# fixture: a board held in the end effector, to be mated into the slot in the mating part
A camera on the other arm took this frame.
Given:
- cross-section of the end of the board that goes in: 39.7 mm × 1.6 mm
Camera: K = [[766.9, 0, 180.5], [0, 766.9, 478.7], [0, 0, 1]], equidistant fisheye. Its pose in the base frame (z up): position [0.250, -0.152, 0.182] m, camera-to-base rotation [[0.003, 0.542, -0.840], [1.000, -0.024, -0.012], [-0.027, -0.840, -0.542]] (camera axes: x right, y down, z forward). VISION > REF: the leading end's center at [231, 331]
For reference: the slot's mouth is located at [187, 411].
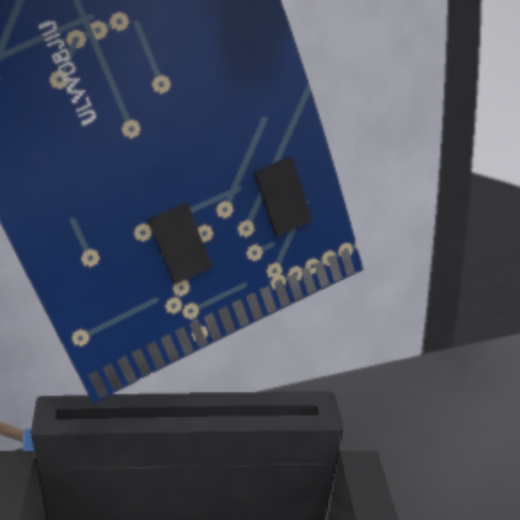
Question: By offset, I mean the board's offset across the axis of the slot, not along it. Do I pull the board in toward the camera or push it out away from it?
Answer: Push it out away from the camera, 8 mm.
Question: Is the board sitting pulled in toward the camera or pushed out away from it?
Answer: Pulled in toward the camera, 8 mm.
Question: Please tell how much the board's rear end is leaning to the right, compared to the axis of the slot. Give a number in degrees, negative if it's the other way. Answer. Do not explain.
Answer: -21
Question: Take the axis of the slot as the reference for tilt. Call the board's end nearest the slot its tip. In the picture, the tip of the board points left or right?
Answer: right
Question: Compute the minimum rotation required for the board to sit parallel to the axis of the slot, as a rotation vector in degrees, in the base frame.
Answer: [-20, 6, 4]
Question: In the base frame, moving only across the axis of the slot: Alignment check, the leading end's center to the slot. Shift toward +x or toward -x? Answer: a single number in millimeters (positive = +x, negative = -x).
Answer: -8
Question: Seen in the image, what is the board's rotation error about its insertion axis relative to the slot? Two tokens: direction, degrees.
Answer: anticlockwise 19
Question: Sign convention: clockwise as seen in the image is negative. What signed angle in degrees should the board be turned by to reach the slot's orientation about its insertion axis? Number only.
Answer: -19
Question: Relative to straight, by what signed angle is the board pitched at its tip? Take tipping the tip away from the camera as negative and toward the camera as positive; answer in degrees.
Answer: +5°
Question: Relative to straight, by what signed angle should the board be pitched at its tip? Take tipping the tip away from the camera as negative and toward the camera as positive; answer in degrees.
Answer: -5°
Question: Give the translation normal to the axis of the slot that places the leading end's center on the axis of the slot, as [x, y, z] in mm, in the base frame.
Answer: [-8.0, -5.3, 1.9]
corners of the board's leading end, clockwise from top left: [91, 399], [357, 267], [363, 271], [94, 404]
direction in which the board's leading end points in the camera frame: [0.35, 0.73, 0.59]
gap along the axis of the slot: 20 mm
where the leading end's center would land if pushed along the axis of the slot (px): [224, 448]
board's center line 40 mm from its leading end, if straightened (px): [244, 17]
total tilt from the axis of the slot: 21 deg
